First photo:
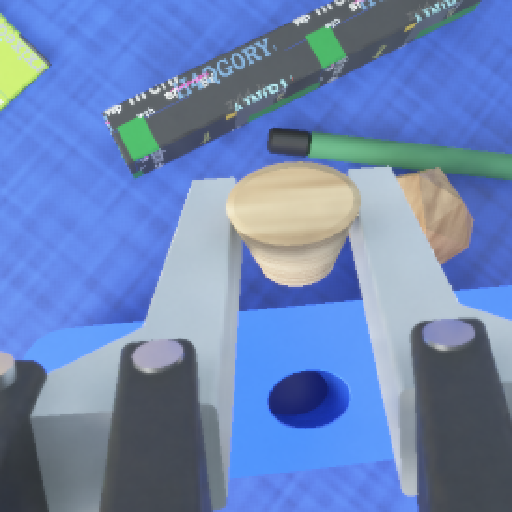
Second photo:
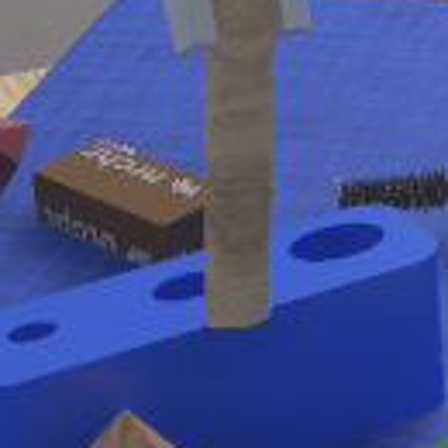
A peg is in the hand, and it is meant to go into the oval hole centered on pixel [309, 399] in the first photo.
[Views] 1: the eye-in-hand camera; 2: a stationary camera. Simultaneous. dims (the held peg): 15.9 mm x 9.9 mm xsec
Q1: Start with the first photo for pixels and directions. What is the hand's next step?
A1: Tilt the peg's tail end 6 degrees right, pivoting on its tip. Shift the peg 3.1 mm right and 29.1 mm down in the image. Then push it straight in.
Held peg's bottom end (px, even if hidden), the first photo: (297, 263)
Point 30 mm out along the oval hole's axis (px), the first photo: (326, 407)
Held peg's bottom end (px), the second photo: (237, 320)
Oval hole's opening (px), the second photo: (187, 286)
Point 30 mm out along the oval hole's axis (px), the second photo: (176, 175)
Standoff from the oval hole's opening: 4.6 mm
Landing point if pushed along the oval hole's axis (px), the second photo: (239, 337)
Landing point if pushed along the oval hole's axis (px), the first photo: (295, 265)
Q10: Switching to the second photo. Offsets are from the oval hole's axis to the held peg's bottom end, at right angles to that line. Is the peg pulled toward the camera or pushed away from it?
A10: pulled
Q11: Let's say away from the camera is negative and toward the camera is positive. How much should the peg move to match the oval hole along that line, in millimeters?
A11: -27.0 mm
